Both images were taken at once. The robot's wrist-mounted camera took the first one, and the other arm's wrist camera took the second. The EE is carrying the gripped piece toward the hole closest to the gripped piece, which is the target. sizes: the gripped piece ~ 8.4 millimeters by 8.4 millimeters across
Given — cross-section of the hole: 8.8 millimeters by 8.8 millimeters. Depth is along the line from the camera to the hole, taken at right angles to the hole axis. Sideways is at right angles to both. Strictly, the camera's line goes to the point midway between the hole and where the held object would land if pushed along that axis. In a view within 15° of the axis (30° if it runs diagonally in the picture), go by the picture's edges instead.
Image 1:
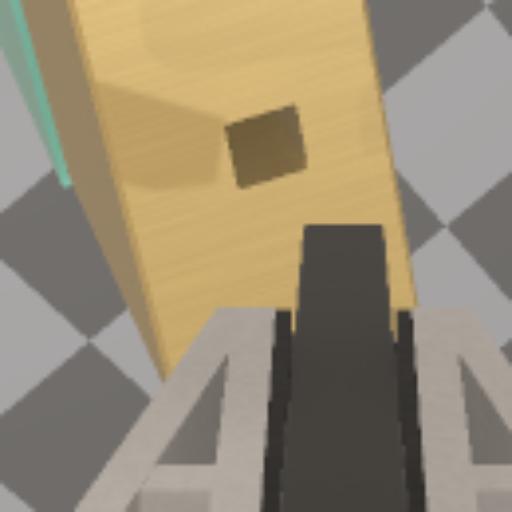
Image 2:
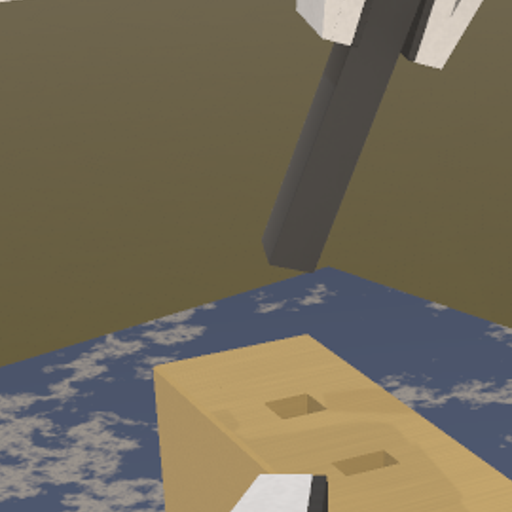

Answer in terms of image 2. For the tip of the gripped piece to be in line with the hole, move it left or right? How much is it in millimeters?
0.0 mm
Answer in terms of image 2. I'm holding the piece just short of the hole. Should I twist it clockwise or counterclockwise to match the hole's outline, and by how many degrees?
Counterclockwise, 12 degrees.
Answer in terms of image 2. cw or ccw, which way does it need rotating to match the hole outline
ccw
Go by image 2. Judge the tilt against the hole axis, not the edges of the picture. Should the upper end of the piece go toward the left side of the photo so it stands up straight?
Yes
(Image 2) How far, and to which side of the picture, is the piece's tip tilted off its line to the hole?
21° to the left
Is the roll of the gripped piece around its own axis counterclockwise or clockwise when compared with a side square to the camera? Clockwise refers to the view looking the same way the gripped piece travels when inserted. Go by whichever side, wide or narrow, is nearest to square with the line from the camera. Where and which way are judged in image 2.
Counterclockwise
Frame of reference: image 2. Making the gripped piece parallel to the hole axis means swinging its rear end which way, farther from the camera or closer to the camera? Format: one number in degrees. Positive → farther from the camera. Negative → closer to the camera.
11
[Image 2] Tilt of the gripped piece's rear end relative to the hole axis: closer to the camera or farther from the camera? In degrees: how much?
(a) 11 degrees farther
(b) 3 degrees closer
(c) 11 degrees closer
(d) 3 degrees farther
c
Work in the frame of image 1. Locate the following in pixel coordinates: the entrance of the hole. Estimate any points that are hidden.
(267, 147)
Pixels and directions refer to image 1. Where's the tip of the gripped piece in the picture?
(343, 262)
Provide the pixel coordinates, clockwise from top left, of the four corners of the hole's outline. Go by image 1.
(223, 125), (296, 103), (309, 168), (238, 190)
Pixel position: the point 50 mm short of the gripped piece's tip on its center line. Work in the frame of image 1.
(343, 424)
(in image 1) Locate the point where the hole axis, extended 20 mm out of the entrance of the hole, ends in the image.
(319, 226)
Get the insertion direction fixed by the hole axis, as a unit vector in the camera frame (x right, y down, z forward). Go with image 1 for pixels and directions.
[-0.32, -0.46, 0.83]
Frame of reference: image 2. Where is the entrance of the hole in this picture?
(295, 406)
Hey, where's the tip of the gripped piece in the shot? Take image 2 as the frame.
(287, 256)
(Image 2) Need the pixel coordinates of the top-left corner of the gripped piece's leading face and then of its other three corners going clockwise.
(260, 239), (305, 248), (314, 274), (268, 265)
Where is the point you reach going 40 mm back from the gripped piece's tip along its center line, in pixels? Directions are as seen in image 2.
(365, 51)
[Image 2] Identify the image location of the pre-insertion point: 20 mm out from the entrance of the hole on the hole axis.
(289, 301)
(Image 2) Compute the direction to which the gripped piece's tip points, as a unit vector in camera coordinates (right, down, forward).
[-0.36, 0.79, 0.50]
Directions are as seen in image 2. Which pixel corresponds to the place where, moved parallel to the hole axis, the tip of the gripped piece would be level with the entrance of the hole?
(295, 406)
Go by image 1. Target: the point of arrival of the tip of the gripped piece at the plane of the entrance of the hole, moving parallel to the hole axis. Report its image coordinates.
(267, 147)
